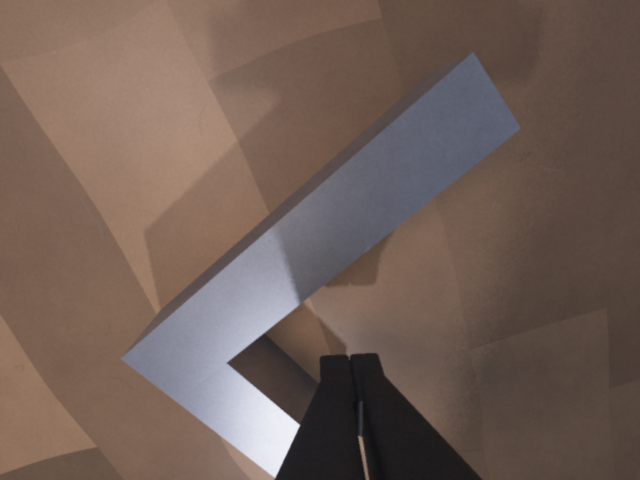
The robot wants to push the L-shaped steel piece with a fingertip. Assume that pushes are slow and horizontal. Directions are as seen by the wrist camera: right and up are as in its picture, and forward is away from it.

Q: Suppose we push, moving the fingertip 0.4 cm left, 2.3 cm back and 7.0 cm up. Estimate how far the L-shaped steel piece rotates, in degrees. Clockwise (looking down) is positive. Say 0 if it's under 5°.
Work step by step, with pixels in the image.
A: The push goes from [349, 370] to [343, 140].
In the image, it goes mostly up.
The center of mass is at [291, 296]. Projected to the push's height, it's at [289, 311].
The push's line passes right of the center of mass.
Pushing up, right of the center of mass, turns it counterclockwise.
Answer: -22
